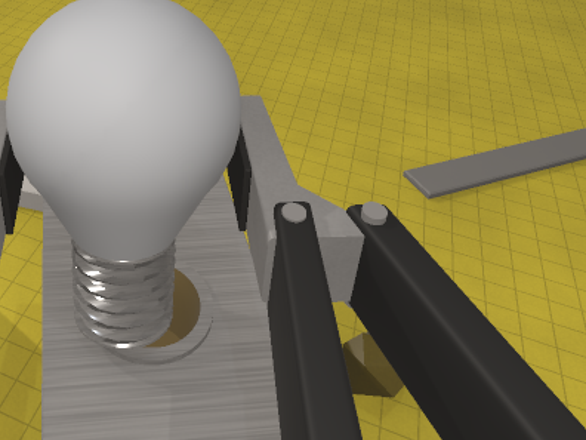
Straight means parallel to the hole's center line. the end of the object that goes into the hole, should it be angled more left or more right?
left
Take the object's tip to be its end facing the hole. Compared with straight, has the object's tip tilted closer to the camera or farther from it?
Closer to the camera.
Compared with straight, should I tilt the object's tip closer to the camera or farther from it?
Farther from the camera.
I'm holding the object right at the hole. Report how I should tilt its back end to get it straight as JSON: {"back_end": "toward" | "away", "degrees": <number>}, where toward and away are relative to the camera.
{"back_end": "toward", "degrees": 10}
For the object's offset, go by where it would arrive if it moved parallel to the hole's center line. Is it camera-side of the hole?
Yes.
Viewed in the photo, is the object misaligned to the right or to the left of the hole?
Left
